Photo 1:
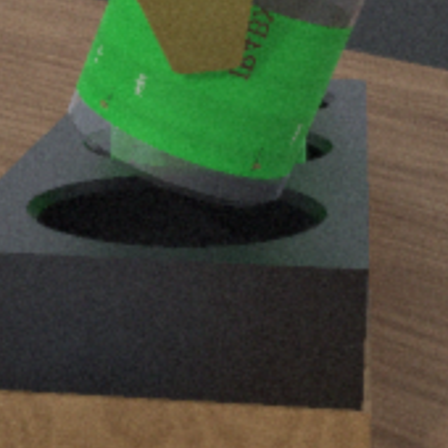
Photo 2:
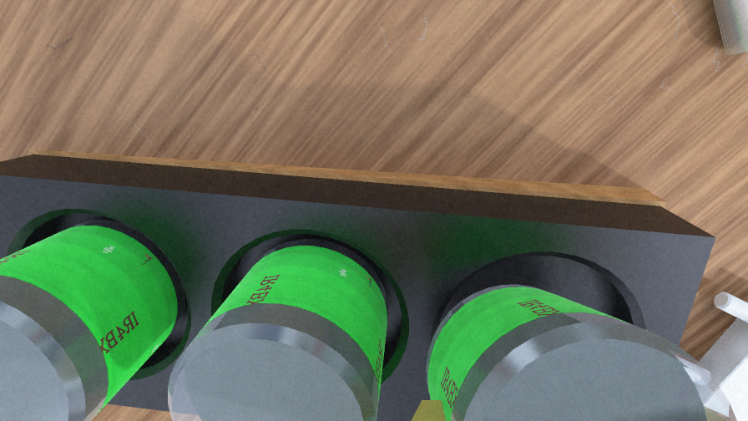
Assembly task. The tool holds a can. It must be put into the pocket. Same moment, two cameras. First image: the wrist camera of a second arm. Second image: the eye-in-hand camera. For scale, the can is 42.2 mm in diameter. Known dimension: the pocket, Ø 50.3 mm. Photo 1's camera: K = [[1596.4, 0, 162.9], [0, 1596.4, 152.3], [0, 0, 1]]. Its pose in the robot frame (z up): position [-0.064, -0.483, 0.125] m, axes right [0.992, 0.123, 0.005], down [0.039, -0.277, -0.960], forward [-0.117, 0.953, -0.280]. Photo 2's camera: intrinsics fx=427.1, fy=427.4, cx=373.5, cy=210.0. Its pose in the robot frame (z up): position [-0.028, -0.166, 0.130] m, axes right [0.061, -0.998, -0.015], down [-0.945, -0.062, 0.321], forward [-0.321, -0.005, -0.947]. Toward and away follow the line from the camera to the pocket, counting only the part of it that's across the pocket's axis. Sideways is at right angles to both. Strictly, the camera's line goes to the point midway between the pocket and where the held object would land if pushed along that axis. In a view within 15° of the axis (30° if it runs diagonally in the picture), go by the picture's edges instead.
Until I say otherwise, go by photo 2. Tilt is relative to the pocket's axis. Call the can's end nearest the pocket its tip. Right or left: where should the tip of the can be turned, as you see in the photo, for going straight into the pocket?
right
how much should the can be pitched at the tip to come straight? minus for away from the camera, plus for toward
+18°
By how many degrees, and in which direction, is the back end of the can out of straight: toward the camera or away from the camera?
18°, toward the camera
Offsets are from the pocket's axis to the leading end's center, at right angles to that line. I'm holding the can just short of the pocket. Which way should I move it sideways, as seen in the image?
Right.
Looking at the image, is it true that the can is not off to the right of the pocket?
Yes
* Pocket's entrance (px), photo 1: (176, 207)
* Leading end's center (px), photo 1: (171, 157)
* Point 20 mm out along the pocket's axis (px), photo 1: (178, 98)
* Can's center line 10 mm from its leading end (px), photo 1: (191, 108)
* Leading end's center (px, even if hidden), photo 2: (511, 369)
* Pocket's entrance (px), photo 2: (534, 347)
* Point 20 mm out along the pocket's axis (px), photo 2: (559, 404)
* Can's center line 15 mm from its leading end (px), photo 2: (532, 393)
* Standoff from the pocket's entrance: 7.7 mm
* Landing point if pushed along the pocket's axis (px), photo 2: (504, 349)
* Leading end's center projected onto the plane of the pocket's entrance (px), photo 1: (171, 197)
